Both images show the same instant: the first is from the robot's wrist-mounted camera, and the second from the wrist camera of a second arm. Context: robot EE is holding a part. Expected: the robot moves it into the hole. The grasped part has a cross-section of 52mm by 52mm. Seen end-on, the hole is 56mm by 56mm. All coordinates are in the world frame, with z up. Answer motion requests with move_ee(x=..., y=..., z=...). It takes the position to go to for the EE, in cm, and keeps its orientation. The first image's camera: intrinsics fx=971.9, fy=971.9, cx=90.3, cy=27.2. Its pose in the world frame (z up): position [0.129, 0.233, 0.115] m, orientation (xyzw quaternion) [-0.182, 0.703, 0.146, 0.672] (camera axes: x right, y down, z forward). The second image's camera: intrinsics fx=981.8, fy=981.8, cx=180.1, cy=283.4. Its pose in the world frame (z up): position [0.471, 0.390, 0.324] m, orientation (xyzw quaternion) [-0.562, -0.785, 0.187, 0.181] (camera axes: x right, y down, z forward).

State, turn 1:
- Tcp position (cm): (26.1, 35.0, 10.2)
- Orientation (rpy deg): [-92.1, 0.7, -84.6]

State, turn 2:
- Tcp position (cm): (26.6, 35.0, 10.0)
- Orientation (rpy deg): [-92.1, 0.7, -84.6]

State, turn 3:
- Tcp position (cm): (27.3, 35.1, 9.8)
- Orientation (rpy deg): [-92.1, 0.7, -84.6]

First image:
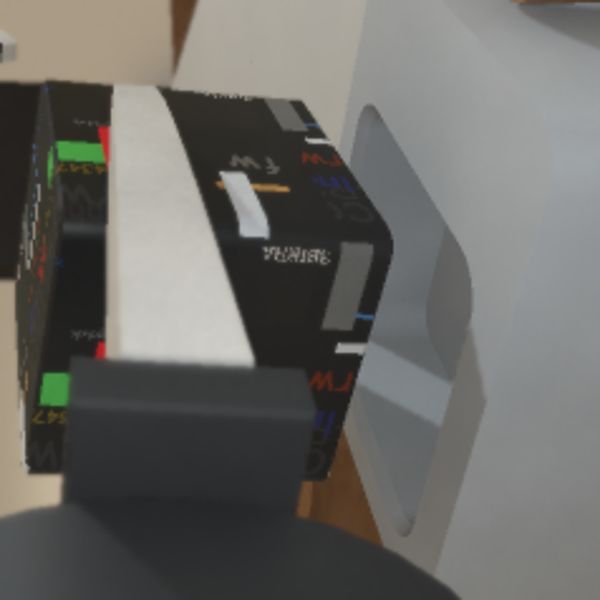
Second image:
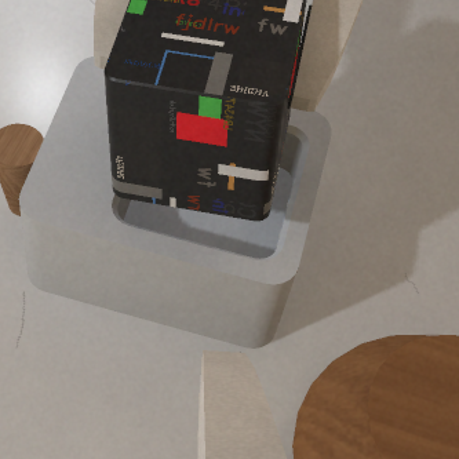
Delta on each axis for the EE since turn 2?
(0.7, 0.1, -0.2)
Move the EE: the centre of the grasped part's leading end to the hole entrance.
move_ee(x=27.0, y=35.5, z=8.4)
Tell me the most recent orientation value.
[-92.1, 0.7, -84.6]
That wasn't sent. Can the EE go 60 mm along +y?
move_ee(x=27.3, y=41.1, z=9.8)
